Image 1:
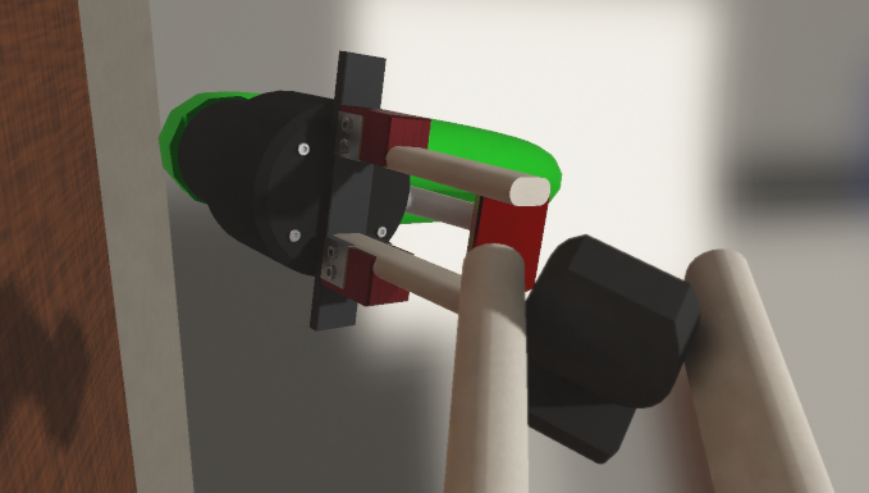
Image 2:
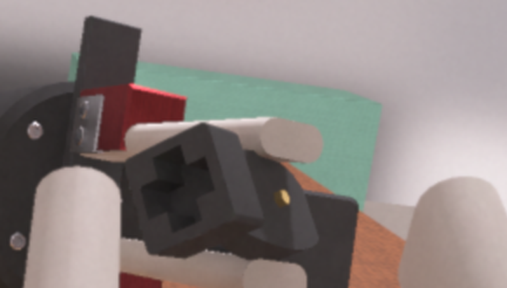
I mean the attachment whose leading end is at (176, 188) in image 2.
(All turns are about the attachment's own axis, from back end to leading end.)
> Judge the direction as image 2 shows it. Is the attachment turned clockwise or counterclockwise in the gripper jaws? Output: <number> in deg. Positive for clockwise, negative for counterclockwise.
-26.8

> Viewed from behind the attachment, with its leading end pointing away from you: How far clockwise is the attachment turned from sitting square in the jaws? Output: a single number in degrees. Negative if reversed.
+26.8

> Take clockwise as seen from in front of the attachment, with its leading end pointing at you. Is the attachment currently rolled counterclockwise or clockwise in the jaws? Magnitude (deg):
counterclockwise, 26.8°

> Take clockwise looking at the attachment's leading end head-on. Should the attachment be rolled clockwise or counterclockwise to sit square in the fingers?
clockwise
